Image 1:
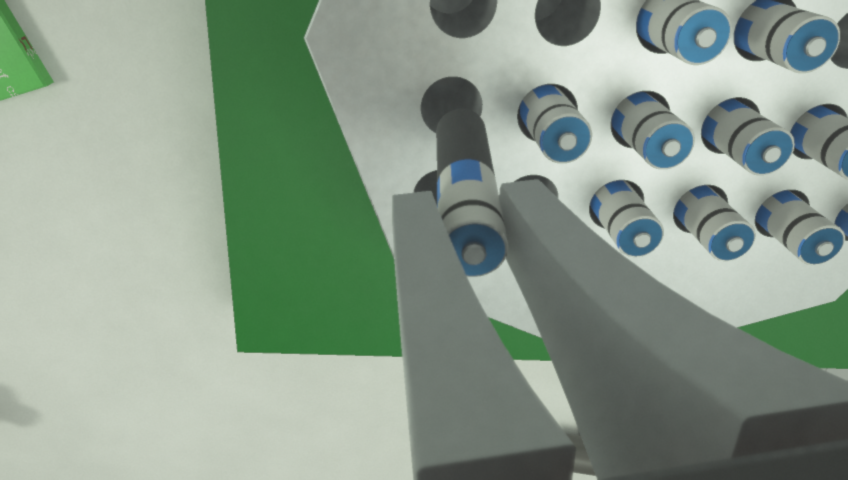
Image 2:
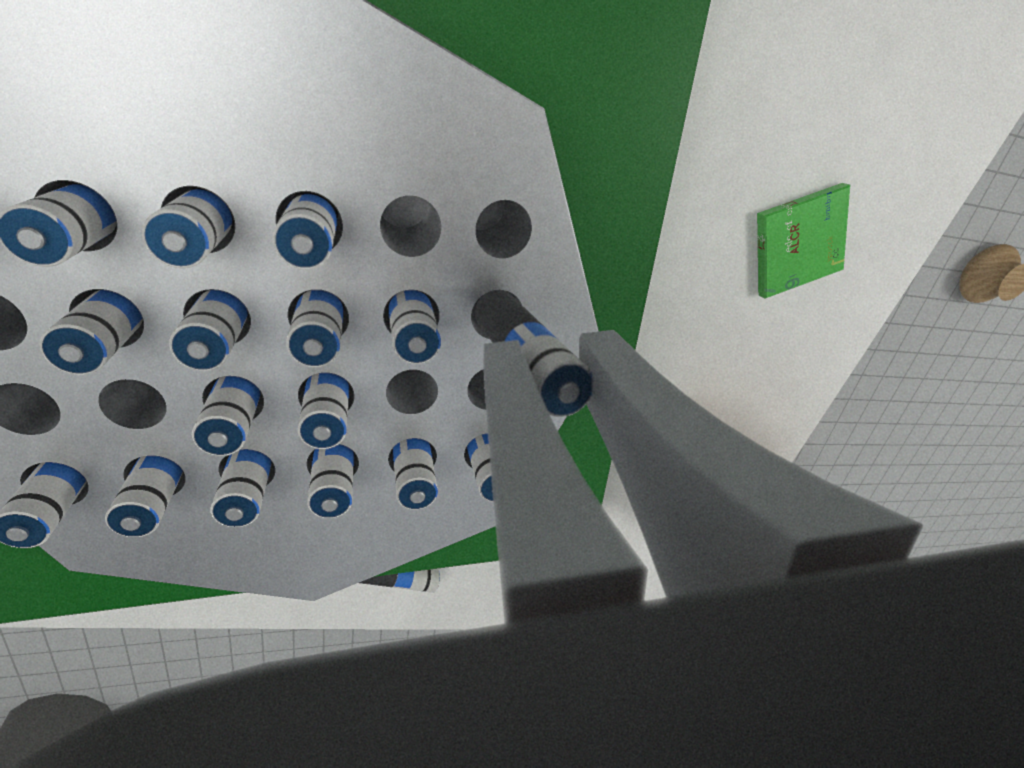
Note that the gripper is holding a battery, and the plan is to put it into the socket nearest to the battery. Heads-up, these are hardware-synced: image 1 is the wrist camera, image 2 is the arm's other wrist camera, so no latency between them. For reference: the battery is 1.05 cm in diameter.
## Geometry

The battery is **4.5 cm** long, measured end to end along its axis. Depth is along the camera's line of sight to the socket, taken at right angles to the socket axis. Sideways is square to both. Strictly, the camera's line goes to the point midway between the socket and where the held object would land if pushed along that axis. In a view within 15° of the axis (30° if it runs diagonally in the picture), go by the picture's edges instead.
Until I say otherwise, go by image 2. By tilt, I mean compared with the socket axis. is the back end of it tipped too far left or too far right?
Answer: right
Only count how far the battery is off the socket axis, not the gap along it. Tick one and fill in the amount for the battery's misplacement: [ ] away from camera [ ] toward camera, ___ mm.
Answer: Toward camera, 3.8 mm
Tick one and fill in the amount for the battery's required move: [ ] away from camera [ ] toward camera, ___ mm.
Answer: Away from camera, 3.8 mm
